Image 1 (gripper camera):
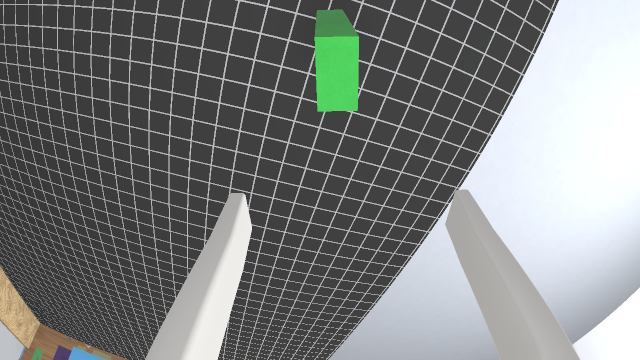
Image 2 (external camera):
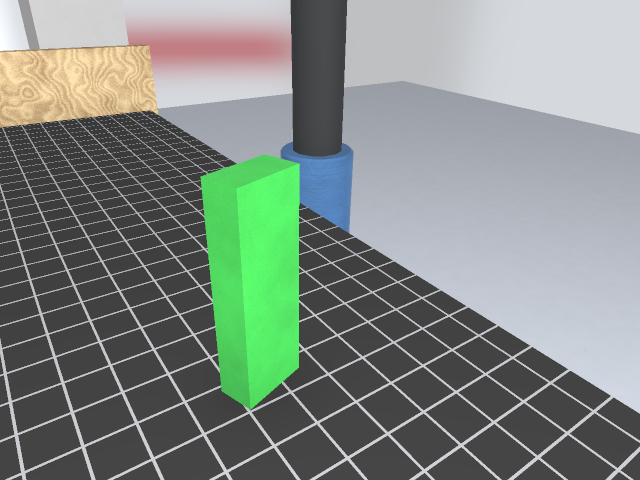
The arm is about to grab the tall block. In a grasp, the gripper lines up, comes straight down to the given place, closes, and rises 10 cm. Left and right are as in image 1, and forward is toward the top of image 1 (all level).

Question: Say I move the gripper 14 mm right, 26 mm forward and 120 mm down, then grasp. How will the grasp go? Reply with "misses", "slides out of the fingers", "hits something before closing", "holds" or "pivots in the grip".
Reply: holds
